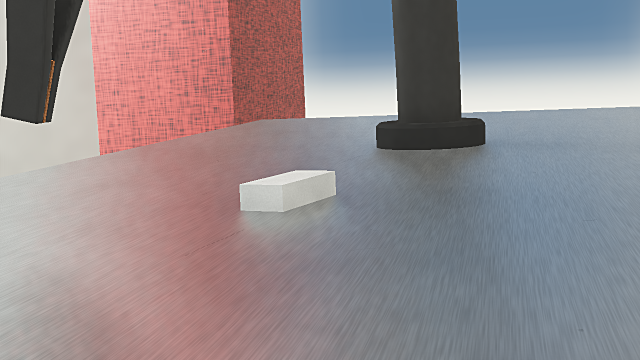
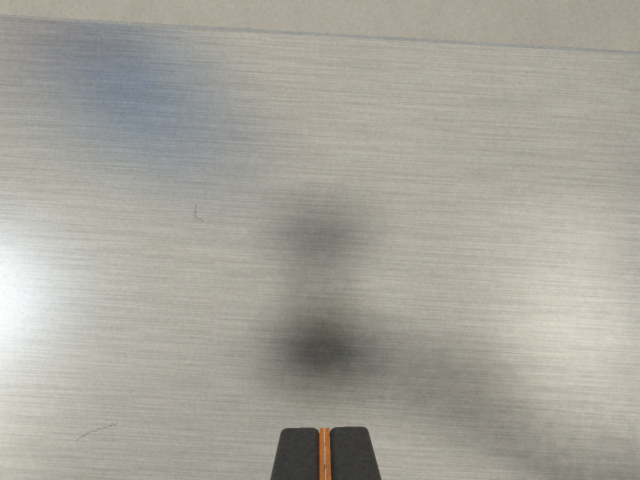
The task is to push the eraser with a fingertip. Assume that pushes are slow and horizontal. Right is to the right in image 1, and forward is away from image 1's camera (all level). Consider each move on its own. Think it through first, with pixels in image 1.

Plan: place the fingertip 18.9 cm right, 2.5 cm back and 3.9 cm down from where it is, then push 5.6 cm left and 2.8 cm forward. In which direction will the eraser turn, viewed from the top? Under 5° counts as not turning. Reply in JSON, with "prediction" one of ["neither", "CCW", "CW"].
Center of mass: [289, 189]
Path: [412, 184] to [295, 183]
Looking along the push, its line passes 1.0 cm right of the center of mass.
Pushing on the right turns it counterclockwise.
Answer: {"prediction": "CCW"}

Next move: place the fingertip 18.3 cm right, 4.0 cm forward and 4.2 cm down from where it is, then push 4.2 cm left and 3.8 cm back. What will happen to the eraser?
Center of mass: [289, 189]
Path: [389, 177] to [311, 189]
Looking along the push, its line passes 0.1 cm right of the center of mass.
That leaves almost no lever to turn it.
Answer: It slides along with almost no turn.

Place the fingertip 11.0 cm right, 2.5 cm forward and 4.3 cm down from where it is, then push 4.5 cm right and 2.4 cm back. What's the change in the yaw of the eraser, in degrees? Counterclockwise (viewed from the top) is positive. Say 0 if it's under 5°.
Center of mass: [289, 189]
Path: [254, 187] to [339, 189]
Looking along the push, its line passes 2.0 cm left of the center of mass.
Pushing on the left turns it clockwise.
Answer: -60
